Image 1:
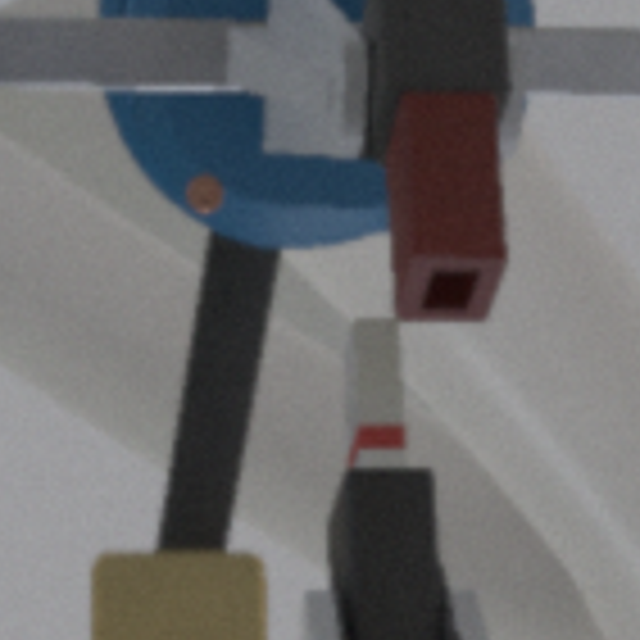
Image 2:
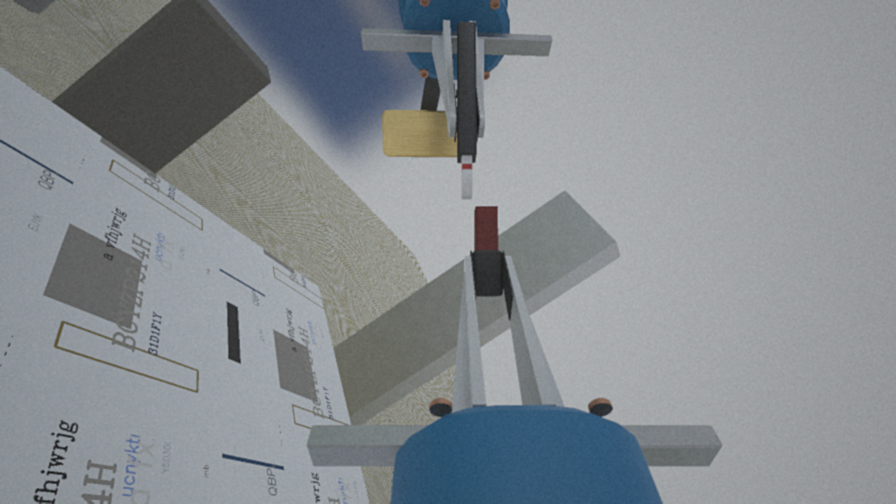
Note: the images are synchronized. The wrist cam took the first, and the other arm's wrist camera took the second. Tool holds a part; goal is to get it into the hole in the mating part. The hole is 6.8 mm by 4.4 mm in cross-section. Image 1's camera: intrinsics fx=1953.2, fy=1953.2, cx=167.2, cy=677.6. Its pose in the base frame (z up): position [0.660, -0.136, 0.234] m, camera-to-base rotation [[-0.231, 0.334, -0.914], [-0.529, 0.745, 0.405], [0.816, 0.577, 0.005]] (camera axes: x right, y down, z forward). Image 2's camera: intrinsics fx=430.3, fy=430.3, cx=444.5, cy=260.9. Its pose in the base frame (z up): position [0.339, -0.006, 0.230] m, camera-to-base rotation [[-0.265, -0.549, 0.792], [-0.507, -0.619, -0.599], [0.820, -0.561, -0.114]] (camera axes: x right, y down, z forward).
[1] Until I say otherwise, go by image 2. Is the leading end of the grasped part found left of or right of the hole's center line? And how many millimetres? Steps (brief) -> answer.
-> Tip at [466, 197], hole at [485, 209]
Gap along the axis ≈ 4.5 mm
Pushed straight in, it lands at [467, 208]
Its miss has a component of 18.5 px left
Scale that way ≈ 2.53 px/mm
Offset = 18.5 / 2.53 = 7.3 mm
So: 7.3 mm left
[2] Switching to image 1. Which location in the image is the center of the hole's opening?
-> [449, 291]
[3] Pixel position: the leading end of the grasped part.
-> [370, 335]
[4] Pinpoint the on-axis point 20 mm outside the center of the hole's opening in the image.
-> [463, 491]
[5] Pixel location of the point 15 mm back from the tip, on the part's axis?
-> [378, 486]
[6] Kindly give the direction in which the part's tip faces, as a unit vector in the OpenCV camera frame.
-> [-0.01, -0.94, 0.34]
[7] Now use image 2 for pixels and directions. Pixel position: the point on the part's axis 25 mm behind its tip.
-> [466, 137]
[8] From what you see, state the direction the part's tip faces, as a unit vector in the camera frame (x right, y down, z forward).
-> [0.00, 0.99, -0.10]
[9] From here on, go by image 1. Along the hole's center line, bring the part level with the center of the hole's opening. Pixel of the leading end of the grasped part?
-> [368, 291]
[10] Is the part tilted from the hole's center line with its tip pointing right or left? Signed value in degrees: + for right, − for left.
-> 0
